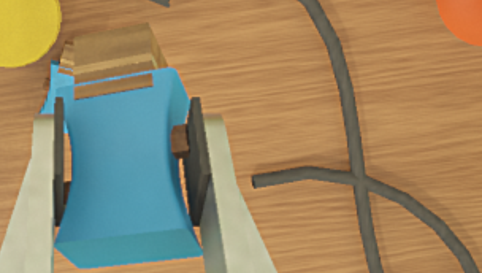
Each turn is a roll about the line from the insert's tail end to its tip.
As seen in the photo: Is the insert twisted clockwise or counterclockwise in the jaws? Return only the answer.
Counterclockwise
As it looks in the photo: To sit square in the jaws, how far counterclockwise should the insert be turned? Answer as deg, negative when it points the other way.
-19.5
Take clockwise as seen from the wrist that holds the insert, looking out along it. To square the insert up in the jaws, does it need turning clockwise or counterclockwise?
Clockwise
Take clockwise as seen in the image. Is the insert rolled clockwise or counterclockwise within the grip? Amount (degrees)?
19.5° counterclockwise
